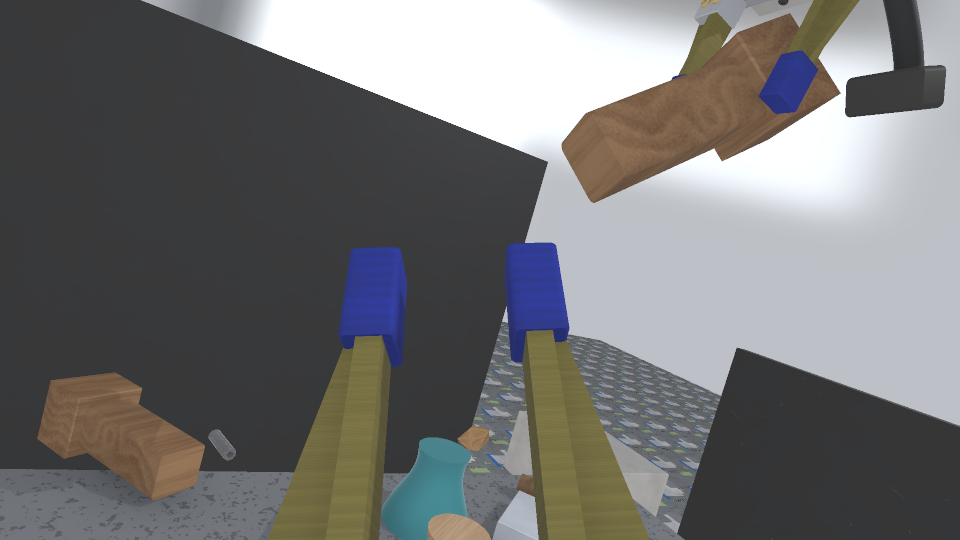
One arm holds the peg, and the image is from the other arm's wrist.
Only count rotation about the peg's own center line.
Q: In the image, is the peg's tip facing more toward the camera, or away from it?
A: toward
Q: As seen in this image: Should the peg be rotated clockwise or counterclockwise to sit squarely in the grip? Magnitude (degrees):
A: clockwise, 26°
